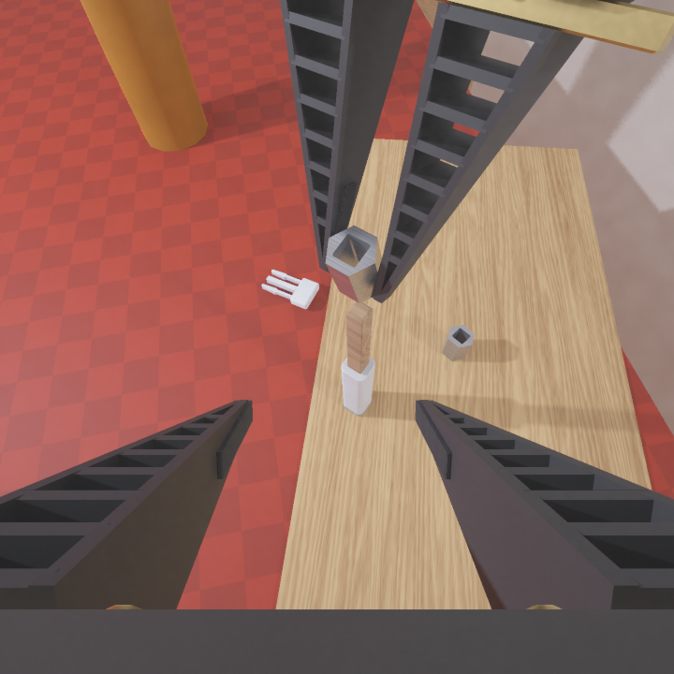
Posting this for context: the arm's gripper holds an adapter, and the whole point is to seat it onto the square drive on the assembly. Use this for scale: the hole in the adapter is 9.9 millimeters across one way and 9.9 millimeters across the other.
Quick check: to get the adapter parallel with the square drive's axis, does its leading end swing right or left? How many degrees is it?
left, 9 degrees

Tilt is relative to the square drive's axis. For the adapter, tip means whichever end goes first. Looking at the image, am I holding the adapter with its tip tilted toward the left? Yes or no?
No

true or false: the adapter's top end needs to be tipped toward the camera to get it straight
false

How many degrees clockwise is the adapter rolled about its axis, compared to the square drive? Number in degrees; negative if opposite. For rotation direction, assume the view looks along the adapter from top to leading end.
2

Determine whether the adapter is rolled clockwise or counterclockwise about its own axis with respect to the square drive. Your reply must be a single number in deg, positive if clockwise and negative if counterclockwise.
2

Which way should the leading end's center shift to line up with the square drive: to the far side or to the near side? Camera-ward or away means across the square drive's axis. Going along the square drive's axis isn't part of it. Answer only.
far side

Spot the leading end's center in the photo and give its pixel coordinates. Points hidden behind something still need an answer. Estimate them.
(361, 280)

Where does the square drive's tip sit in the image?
(359, 310)

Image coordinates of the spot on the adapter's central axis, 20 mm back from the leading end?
(353, 255)

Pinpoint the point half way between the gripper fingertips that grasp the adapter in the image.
(354, 281)

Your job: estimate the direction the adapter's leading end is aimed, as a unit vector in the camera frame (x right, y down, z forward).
[0.21, 0.32, 0.92]

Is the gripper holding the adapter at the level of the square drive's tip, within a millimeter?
no

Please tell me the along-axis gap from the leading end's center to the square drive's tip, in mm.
28.1 mm

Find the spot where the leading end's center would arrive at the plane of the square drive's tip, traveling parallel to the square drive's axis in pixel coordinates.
(360, 317)

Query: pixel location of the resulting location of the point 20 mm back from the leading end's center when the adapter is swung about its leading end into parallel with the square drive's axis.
(362, 247)

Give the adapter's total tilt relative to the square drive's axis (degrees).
14 degrees
